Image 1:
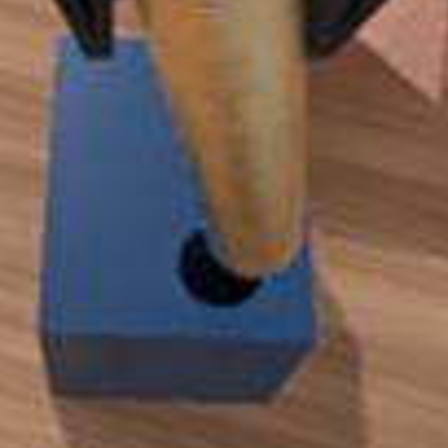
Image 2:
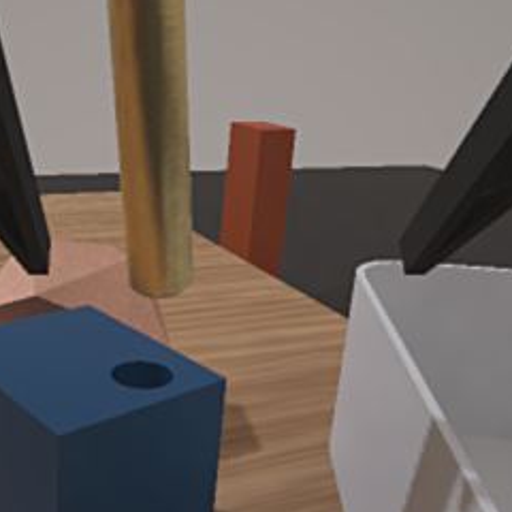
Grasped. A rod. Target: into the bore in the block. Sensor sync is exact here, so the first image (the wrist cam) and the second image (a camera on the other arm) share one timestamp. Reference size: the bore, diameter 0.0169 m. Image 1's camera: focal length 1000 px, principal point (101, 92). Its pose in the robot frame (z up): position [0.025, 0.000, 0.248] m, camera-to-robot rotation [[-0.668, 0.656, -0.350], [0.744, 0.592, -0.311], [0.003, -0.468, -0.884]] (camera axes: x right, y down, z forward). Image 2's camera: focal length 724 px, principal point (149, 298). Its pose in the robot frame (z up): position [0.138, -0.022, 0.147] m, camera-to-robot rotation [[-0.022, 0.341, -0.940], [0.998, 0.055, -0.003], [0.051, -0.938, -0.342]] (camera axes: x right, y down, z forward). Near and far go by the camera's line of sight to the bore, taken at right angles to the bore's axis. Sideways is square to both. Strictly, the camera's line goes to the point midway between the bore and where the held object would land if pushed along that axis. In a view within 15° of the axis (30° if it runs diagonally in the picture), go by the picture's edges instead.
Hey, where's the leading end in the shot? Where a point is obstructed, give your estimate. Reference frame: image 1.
(254, 230)
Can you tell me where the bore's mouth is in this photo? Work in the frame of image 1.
(220, 265)
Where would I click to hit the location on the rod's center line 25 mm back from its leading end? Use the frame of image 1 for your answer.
(247, 181)
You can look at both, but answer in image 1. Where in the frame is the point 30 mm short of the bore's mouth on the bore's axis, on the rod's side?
(240, 208)
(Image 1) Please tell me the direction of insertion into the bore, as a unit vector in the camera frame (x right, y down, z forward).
[0.00, 0.47, 0.88]
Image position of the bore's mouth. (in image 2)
(142, 374)
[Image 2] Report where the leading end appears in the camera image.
(160, 284)
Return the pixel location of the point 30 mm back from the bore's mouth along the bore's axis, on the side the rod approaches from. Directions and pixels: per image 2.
(147, 266)
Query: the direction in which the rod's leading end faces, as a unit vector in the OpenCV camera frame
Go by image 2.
[0.05, 0.87, 0.49]
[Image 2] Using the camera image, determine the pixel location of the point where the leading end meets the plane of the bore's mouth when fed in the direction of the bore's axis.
(155, 374)
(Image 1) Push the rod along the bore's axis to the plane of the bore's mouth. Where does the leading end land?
(236, 275)
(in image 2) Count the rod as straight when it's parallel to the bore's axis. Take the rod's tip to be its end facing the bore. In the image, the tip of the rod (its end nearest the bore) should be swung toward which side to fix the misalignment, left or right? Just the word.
left
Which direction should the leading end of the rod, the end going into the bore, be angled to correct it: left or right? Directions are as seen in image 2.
left
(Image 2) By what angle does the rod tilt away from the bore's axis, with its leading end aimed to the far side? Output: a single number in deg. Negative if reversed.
9
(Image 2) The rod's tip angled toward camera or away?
away
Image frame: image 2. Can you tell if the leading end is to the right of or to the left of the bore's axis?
right
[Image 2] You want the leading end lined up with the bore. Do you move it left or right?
left
